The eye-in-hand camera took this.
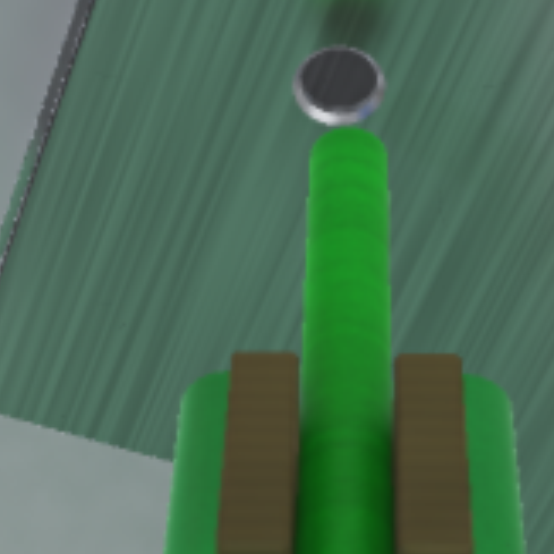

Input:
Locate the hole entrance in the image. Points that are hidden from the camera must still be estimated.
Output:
(339, 85)
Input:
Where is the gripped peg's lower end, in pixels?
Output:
(348, 159)
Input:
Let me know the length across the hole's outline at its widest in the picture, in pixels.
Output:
77 px
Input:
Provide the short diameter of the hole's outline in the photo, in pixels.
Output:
66 px
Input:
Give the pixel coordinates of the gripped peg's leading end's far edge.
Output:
(348, 191)
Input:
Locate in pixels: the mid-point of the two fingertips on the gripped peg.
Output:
(345, 420)
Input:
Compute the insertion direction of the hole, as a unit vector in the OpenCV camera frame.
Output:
[0.02, -0.54, 0.84]
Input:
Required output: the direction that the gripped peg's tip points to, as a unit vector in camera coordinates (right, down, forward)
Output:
[0.02, -0.54, 0.84]
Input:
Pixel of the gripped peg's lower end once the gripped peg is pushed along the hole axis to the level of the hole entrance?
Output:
(349, 86)
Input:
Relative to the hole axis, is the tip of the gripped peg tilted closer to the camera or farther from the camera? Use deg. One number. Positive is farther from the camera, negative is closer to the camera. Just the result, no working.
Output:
0.0
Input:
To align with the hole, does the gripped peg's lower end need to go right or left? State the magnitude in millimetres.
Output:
Left, 1 mm
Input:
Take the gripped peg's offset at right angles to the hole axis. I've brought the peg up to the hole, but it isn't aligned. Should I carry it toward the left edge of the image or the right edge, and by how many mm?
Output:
The left edge, 1 mm
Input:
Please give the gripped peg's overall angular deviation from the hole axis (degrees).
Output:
0.0°
